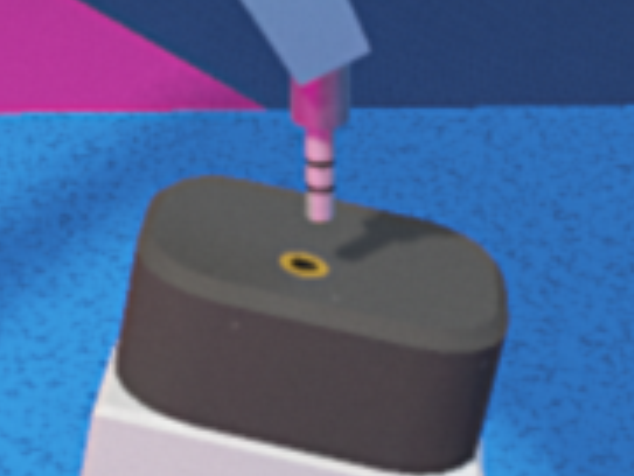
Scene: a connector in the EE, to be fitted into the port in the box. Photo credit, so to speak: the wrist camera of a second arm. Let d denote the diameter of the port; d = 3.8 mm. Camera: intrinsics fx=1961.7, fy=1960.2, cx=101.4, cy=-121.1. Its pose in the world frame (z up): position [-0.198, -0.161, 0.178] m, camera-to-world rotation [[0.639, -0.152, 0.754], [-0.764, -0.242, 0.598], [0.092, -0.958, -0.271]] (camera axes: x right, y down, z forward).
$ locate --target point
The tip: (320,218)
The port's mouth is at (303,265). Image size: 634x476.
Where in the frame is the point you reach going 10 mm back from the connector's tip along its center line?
(320,146)

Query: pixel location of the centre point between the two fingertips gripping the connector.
(326,48)

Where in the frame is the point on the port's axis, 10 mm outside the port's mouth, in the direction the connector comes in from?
(319,194)

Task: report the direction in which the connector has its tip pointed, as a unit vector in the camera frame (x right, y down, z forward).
[0.03, 0.95, 0.29]

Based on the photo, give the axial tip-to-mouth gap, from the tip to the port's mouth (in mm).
7

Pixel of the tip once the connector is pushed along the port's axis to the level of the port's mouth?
(309,269)

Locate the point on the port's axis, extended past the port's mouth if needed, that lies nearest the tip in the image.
(314,214)

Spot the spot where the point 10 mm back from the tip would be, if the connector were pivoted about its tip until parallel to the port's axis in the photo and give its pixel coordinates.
(336,146)

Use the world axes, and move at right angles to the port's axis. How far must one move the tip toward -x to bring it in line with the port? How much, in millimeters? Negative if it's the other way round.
0

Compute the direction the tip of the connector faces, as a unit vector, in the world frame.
[0.10, -0.08, -0.99]

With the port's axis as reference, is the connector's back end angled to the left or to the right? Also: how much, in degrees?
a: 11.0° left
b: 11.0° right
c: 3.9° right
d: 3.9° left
a

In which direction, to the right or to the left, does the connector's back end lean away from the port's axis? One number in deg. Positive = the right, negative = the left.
-11.0

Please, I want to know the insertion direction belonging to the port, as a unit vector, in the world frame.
[-0.04, 0.06, -1.00]

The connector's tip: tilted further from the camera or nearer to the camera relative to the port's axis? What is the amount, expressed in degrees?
3.0° further

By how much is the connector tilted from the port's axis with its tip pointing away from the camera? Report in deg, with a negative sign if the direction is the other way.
3.0

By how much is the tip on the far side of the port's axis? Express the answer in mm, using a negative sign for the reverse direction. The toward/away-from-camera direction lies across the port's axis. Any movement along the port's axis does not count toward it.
-1

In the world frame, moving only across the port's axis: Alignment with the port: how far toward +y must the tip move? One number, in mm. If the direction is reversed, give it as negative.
1

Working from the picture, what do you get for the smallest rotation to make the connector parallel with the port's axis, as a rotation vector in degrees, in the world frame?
[8, 8, 0]

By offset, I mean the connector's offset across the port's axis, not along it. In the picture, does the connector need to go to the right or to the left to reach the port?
It needs to go to the left.

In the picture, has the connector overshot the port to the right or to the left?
It has overshot to the right.

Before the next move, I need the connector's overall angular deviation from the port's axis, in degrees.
11.4
